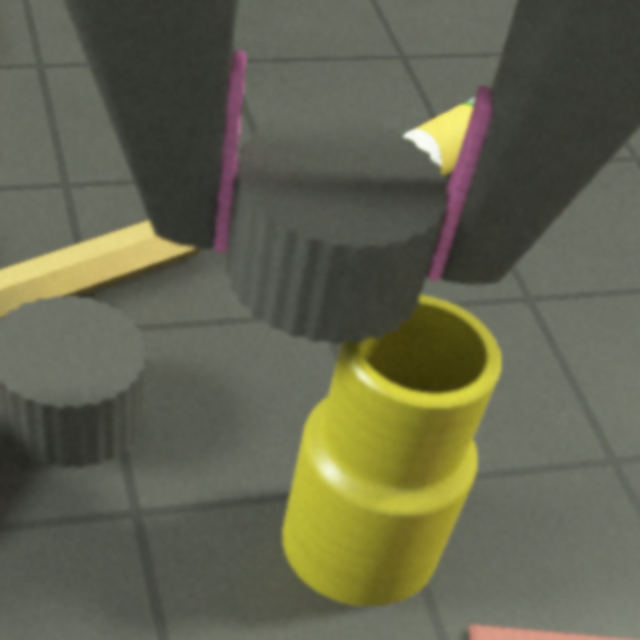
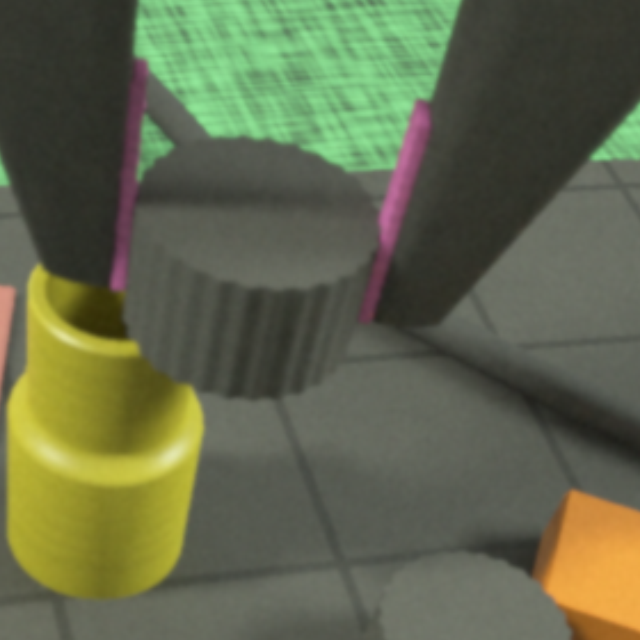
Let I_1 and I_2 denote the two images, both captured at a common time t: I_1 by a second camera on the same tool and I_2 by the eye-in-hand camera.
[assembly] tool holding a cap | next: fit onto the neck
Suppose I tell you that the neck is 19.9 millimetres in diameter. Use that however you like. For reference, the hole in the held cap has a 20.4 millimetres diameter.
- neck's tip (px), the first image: (422,346)
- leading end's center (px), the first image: (323,275)
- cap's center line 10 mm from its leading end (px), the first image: (338,201)
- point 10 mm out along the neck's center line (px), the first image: (444,278)
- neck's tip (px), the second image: (117,292)
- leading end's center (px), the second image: (237,321)
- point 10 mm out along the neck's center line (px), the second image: (125,209)
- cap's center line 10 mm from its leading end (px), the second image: (253,237)
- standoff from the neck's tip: 3.3 mm
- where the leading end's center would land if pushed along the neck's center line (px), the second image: (232,346)
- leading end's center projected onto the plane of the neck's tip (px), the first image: (319,297)

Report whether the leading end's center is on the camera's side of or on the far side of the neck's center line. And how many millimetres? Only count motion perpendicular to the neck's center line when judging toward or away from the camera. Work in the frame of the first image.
far side, 4.4 mm

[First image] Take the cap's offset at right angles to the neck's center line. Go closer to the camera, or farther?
Closer.

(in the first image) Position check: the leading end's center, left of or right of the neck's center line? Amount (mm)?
left, 14.0 mm

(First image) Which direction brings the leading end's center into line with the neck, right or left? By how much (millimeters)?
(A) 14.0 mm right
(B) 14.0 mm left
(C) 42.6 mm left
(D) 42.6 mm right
A

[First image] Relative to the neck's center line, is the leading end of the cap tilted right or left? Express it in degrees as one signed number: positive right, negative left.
0

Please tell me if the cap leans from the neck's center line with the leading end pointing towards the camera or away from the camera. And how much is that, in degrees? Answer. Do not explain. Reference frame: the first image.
0°
